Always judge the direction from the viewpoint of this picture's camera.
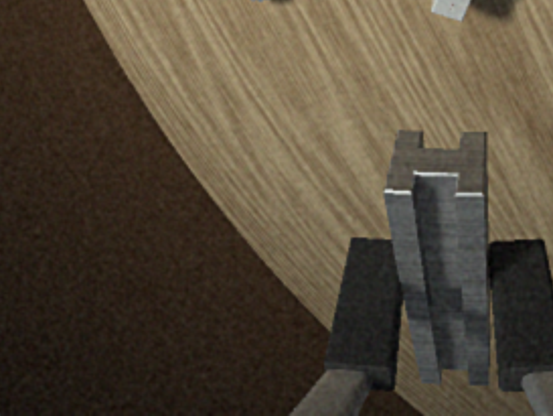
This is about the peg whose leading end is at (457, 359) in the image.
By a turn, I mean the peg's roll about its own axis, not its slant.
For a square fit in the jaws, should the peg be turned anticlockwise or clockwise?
Anticlockwise
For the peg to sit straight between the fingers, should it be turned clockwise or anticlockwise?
Anticlockwise
